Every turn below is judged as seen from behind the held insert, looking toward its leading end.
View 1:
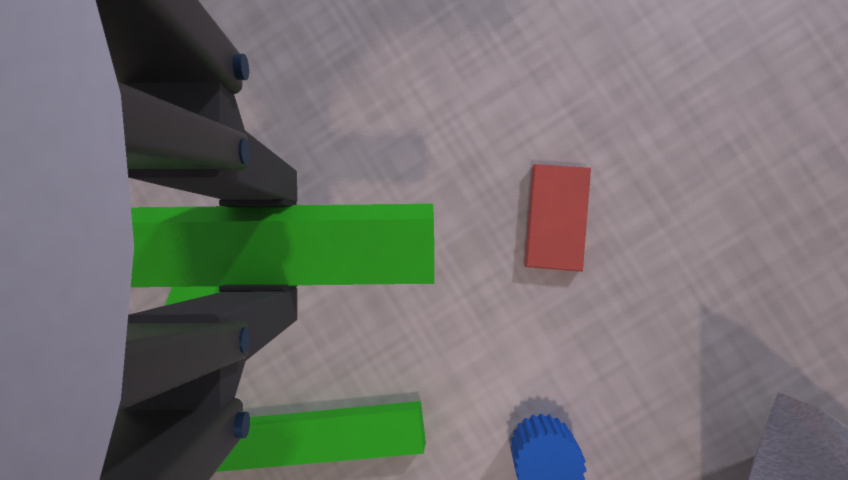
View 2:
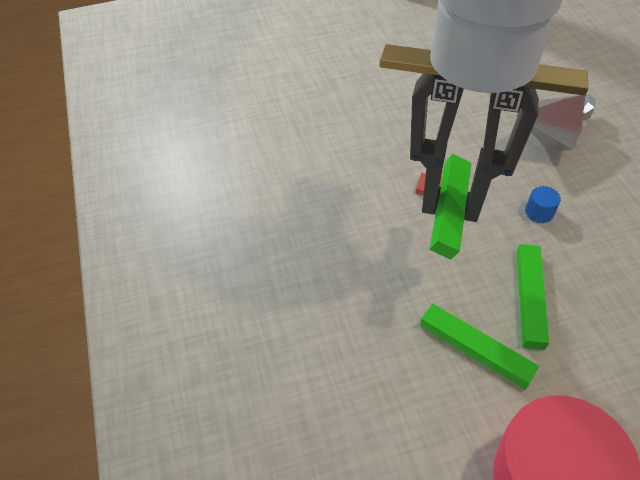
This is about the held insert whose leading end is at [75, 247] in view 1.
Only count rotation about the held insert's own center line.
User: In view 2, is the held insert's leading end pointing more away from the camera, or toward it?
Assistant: Toward
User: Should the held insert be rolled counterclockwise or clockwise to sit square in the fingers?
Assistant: Clockwise
